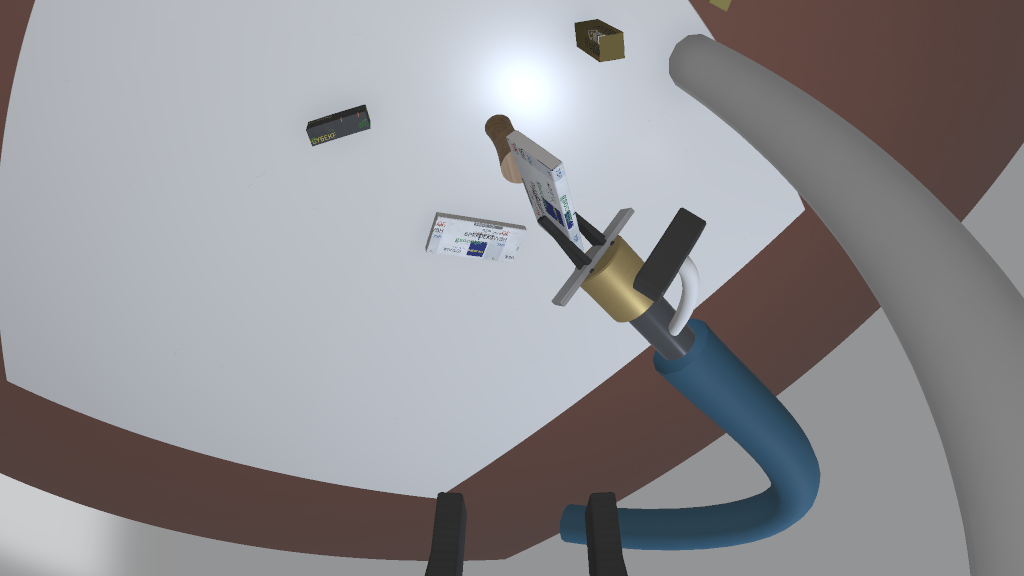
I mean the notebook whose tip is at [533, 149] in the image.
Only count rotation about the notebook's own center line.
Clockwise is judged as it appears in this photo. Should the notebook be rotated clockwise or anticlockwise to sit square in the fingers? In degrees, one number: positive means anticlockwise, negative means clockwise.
12
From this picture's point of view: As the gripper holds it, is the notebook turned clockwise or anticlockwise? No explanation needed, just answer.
Clockwise
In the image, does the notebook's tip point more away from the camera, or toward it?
Toward
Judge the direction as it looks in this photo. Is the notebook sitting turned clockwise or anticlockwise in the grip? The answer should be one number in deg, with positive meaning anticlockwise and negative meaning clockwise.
-12
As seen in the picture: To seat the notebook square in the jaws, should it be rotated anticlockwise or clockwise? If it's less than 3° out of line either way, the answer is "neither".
Anticlockwise
